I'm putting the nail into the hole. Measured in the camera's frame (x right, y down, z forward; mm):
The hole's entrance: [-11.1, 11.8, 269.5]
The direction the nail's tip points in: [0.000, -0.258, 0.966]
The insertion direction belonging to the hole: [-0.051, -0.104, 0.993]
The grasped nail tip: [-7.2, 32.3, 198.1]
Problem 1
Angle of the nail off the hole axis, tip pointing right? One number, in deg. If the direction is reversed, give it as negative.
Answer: +2.9
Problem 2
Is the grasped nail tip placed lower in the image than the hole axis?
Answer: yes
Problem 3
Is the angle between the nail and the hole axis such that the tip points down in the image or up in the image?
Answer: up
